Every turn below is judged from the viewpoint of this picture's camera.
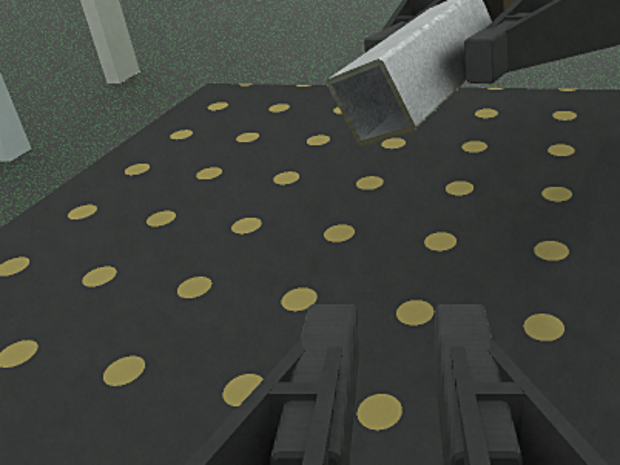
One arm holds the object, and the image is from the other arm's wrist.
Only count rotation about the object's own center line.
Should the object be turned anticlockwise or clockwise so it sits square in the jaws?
Clockwise
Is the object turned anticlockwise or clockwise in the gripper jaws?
Anticlockwise
